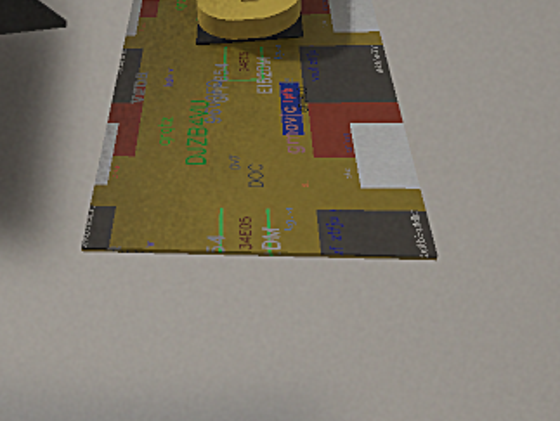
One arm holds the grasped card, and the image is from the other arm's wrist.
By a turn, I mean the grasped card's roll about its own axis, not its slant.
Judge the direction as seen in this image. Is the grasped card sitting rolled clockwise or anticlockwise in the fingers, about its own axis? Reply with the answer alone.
Clockwise
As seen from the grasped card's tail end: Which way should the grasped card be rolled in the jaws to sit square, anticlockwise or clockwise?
Clockwise
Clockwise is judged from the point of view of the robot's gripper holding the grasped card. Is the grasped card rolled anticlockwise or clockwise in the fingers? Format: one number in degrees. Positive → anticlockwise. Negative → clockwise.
4
